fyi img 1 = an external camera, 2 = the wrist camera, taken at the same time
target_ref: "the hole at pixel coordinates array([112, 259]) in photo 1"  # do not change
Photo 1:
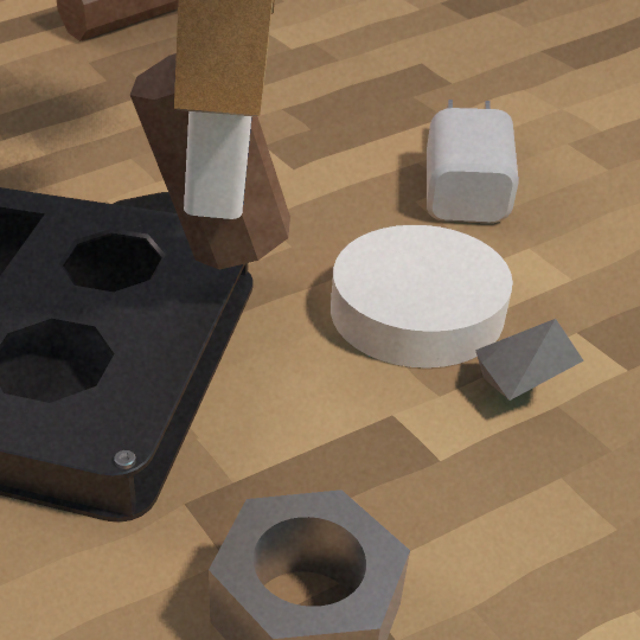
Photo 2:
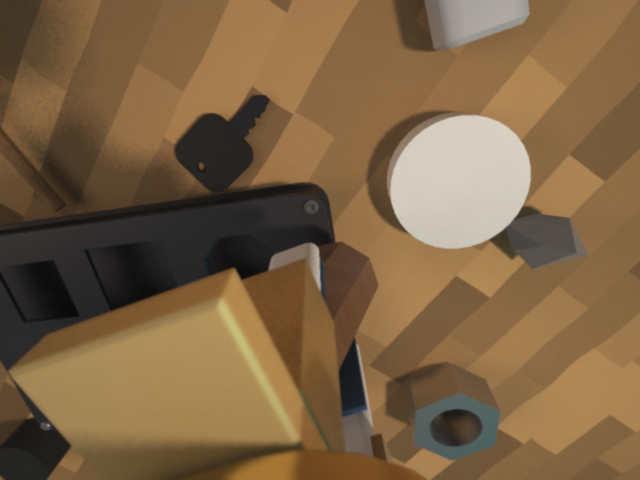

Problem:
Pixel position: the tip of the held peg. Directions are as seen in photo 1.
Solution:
(242, 238)
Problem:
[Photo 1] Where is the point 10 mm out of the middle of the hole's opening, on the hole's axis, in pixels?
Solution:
(109, 231)
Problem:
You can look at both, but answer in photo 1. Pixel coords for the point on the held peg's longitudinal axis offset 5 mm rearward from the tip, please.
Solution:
(237, 223)
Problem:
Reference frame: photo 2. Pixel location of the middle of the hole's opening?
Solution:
(241, 268)
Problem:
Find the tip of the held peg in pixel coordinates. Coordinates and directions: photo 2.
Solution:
(339, 276)
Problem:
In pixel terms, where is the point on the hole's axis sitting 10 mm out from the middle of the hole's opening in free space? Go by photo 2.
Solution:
(235, 280)
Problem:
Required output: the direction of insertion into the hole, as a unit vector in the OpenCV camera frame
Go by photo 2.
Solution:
[0.06, -0.39, 0.92]
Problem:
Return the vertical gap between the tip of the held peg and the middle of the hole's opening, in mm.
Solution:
15.1
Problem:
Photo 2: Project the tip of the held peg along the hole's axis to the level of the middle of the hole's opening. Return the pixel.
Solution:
(340, 258)
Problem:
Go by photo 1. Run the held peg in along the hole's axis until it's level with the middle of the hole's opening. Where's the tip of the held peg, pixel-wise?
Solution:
(242, 282)
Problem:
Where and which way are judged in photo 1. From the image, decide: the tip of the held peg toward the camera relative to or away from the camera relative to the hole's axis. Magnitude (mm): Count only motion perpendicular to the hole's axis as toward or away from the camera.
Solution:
14.8 mm toward
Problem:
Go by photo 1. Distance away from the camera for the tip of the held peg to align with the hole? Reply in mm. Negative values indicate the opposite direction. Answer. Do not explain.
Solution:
14.8
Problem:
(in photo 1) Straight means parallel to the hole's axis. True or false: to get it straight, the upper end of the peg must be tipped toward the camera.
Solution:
True
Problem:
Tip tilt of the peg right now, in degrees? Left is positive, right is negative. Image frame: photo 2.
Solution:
-16.5°
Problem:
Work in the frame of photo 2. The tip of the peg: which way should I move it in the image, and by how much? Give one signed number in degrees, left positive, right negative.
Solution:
16.5°
